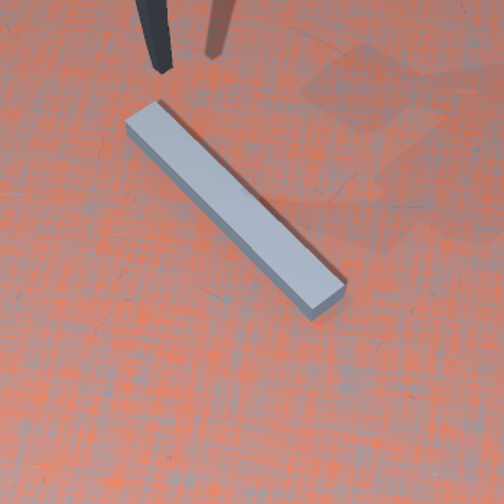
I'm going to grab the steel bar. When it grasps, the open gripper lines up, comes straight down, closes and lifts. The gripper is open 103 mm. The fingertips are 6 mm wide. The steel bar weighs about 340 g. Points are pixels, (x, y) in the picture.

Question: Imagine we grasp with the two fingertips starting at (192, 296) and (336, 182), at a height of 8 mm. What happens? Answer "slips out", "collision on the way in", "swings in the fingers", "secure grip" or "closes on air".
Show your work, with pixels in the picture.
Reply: Way in: clear.
The fingers overlap it by 5 mm from their tips.
Width at the pads: 21 mm
Once gripped, the pads press on it head-on.
Weight: about 340 g
Center of mass: (229, 205), 29 mm horizontally from the middle of where it's gripped
The pads can hold that.
Answer: secure grip
